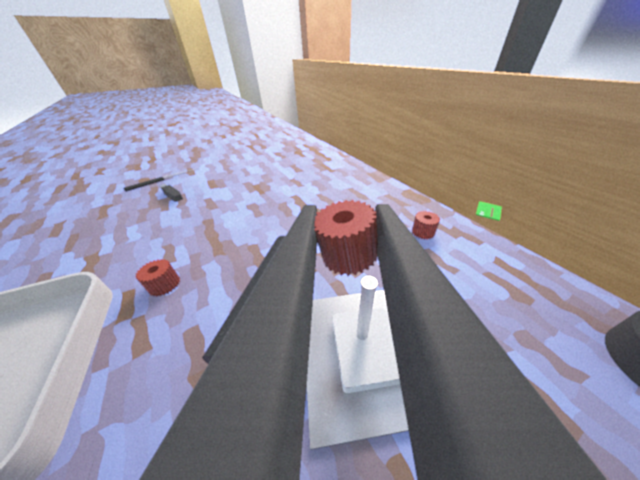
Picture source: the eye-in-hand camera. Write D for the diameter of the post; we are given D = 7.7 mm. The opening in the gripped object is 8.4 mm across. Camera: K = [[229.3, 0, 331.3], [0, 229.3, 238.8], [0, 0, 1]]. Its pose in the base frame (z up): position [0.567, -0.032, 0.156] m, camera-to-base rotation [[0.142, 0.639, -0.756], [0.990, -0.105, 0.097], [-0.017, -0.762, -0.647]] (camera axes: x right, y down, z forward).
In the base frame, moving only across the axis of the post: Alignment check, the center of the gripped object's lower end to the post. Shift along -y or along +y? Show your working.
Move right ≈ 9.9 mm, along [0.30, 0.95, 0.00]
Move to the far side ≈ 3.3 mm, along [-0.95, 0.30, 0.00]
y: 9.9 × 0.95 + 3.3 × 0.3 = 10.4 mm
Answer: +y
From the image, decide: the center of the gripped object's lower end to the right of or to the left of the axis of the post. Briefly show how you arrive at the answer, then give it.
Lower end at [350, 254], post at [369, 282]
Gap along the axis ≈ 21.1 mm
Pushed straight on, it lands at [348, 285]
Its miss has a component of 20.2 px left
Scale that way ≈ 2.04 px/mm
Offset = 20.2 / 2.04 = 9.9 mm
Answer: left
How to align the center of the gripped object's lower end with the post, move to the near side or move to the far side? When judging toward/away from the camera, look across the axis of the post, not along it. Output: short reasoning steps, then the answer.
Lower end at [350, 254], post at [369, 282]
Gap along the axis ≈ 21.1 mm
Pushed straight on, it lands at [348, 285]
Its miss has a component of 5.2 px to the near side
Scale that way ≈ 1.59 px/mm
Offset = 5.2 / 1.59 = 3.3 mm
Answer: far side
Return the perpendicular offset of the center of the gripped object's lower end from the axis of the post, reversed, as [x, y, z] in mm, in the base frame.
[-0.1, 10.5, 0.0]
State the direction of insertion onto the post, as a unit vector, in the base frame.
[0.00, 0.00, -1.00]
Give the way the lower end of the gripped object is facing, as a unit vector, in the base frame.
[0.03, 0.16, -0.99]
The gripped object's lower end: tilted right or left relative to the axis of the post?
right
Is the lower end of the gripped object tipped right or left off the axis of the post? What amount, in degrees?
9° right
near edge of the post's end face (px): [369, 288]
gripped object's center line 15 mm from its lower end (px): [345, 227]
